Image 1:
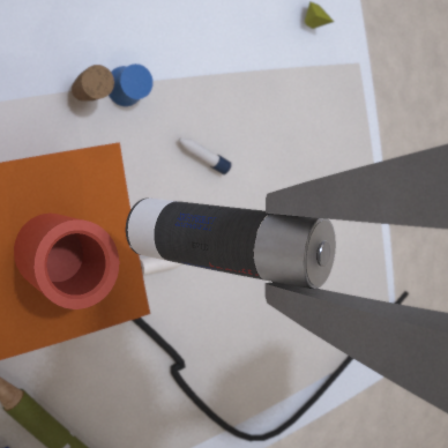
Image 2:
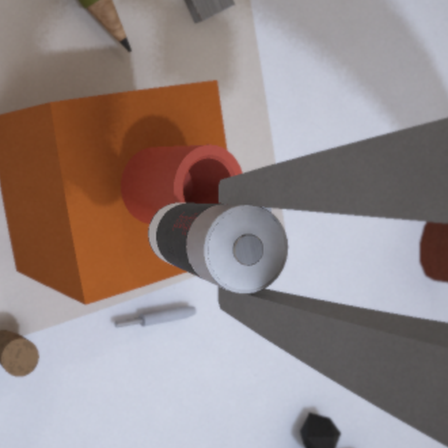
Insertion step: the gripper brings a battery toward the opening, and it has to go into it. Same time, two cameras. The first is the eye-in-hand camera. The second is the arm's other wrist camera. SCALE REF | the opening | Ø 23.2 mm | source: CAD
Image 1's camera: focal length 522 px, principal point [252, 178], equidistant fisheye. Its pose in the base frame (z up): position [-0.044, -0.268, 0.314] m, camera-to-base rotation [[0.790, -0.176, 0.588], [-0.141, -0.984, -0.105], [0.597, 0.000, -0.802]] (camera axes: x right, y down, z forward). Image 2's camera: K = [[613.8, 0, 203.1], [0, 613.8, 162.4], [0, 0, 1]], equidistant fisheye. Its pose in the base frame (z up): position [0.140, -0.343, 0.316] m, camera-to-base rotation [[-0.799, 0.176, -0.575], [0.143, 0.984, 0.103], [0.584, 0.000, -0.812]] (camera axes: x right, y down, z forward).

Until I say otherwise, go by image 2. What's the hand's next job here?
Swing the battery's back end 20 degrees away from the viewer, pivoting on its tip. Move the battery 17.1 mm toward the top of the picture and 20.4 mm away from the viewer. Then push it straight in.

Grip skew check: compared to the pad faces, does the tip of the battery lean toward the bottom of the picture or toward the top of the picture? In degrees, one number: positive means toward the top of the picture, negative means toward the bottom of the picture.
-3
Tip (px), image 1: [145, 226]
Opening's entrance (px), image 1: [77, 265]
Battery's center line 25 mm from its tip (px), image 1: [199, 235]
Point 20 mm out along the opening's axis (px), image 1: [95, 273]
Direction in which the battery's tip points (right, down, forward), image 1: [-0.84, -0.06, 0.55]
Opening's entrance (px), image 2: [210, 189]
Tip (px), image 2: [178, 233]
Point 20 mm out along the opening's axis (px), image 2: [244, 191]
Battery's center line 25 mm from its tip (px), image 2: [197, 238]
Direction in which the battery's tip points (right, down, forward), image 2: [-0.27, 0.06, 0.96]
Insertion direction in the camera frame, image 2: [-0.58, 0.00, 0.81]
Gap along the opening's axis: 11.9 mm
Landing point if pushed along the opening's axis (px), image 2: [159, 230]
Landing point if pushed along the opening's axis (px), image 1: [132, 224]

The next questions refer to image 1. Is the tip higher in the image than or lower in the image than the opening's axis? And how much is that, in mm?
21.0 mm higher

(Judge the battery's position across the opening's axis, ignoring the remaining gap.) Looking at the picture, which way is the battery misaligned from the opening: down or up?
Up
